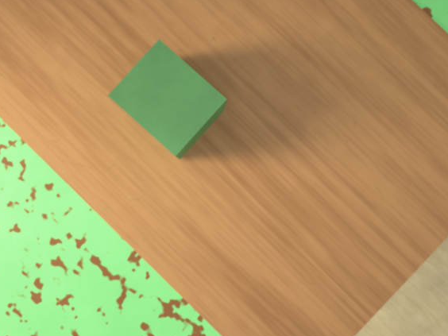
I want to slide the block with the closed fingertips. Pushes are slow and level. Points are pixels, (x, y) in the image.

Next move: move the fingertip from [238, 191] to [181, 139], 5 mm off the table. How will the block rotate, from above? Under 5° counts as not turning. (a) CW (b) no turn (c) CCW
a
